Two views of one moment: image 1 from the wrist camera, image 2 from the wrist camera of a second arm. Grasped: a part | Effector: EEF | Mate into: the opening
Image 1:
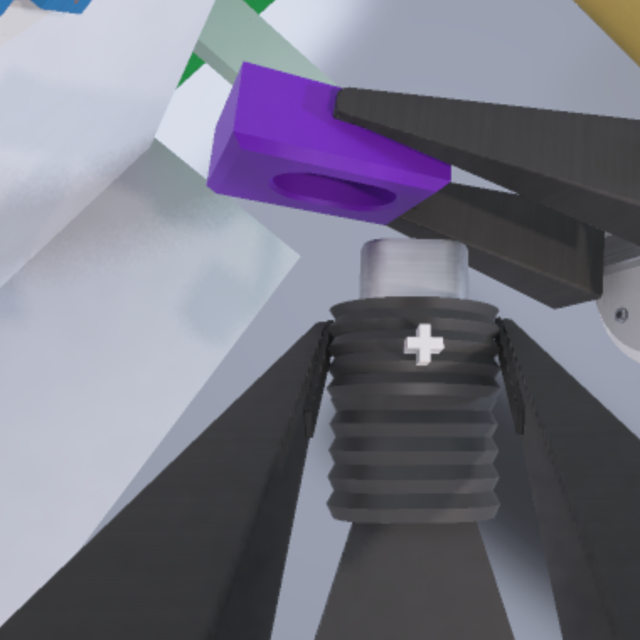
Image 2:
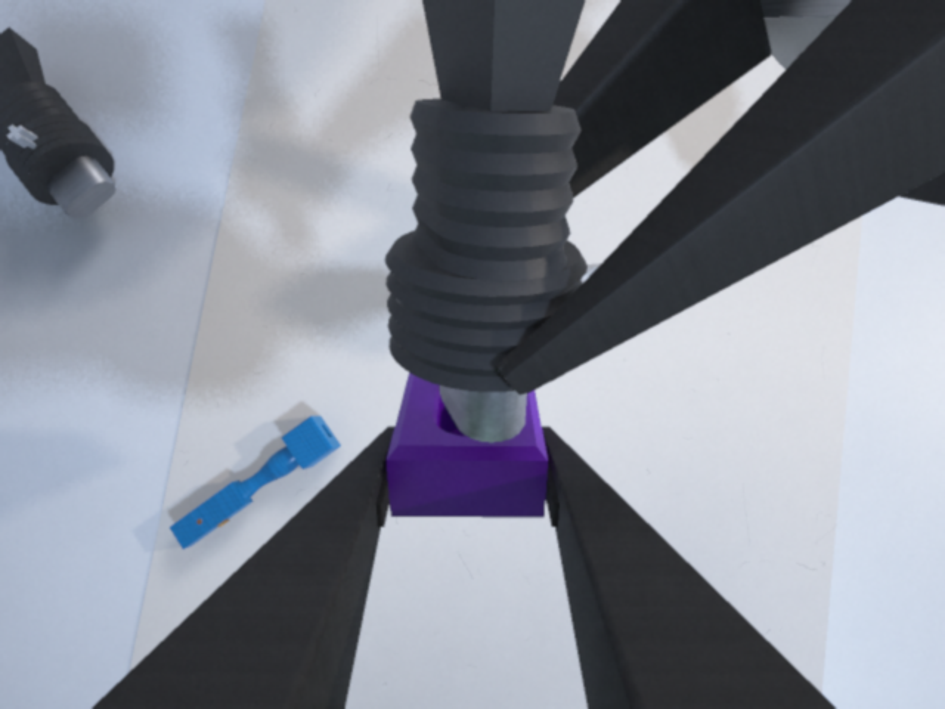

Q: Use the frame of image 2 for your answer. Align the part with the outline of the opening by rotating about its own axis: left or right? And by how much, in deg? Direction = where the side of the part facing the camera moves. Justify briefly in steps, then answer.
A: Across its leading end, its midline runs from [450, 414] to [509, 404]
Matched to the opening, that would run from [449, 408] to [511, 410]
So it's rolled about 20° right
So: 20 degrees left
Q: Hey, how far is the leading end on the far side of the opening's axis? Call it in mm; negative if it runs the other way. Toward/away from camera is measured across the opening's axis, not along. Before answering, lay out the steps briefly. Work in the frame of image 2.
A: Image 2: leading end at [480, 409], opening at [473, 403]
Image 1: leading end at [414, 246], opening at [335, 193]
Let g be the gap along the axis, d the offset away from image 2's camera, and s the offset to the right in image 2
s ≈ 1.6 mm
In image 2 it looks -1.2 mm out along the axis: 0.87 g + 0.49 d = -1.2
In image 1 it looks 20.1 mm across the axis (right is positive): -0.96 d + 0.28 s = 20.1
Solving: g = 10.2 mm, d = -20.5 mm
So: -20.5
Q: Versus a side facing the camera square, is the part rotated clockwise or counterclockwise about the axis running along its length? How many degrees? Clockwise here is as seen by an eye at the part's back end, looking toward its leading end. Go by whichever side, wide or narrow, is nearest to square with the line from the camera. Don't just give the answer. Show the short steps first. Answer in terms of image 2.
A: Across its leading end, its midline runs from [450, 414] to [509, 404]
Square to the camera, that would run from [449, 408] to [511, 410]
So it's rolled about 21° counterclockwise
So: 21 degrees counterclockwise
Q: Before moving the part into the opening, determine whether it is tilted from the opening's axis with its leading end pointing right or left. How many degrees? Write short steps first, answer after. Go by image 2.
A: Leading end at [480, 409]
50 mm back along its center line: [488, 169]
If it were straight, that would be at [481, 167]
The difference has a component of 6.6 px right
At about 5.6 px/mm, that's 6.6 / 5.6 = 1.2 mm
Its back end leans asin(1.2 / 50) = 1° that way, so its leading end points left
So: 1 degree left
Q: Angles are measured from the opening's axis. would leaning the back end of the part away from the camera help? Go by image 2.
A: yes
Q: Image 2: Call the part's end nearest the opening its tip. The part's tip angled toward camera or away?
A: away
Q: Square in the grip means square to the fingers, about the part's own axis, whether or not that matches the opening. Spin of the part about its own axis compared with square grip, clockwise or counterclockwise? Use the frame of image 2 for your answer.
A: Clockwise
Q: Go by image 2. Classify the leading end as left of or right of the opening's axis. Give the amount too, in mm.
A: 1.6 mm right
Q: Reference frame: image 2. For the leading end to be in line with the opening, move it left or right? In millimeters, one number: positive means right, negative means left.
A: -1.6
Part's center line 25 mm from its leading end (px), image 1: [414, 350]
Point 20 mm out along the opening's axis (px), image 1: [327, 276]
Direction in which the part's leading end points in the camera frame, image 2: [-0.02, 0.89, 0.45]
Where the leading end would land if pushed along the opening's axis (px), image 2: [480, 448]
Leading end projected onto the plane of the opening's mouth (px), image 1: [417, 207]
